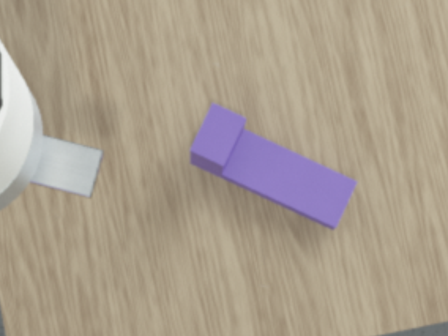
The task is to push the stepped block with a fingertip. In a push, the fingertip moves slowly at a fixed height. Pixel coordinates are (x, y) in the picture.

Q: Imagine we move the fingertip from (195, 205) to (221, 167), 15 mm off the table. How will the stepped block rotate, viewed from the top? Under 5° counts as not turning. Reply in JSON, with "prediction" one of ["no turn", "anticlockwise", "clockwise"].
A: {"prediction": "clockwise"}
